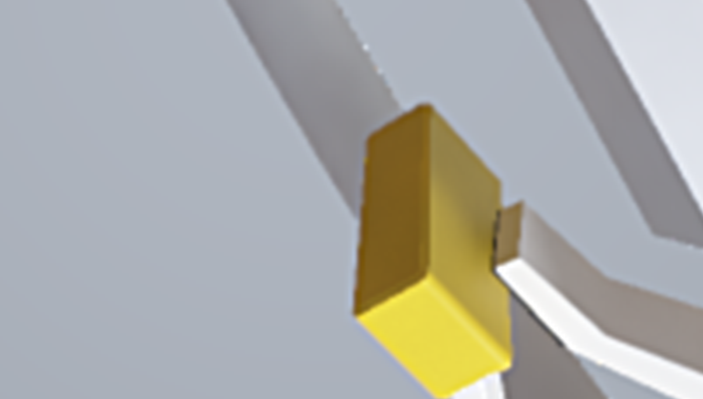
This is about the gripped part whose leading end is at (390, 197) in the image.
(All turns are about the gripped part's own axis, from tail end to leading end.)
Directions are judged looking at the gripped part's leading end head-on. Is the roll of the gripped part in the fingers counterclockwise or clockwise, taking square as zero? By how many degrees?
8° counterclockwise

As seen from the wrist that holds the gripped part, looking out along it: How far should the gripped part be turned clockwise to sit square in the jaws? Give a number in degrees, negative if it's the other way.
-8
